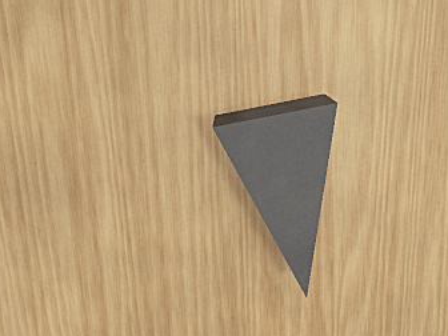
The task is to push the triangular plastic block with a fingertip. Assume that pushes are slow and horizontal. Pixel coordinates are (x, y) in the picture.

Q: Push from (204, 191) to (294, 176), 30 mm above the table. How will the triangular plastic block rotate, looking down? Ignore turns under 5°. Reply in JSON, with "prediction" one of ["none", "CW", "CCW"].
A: {"prediction": "none"}
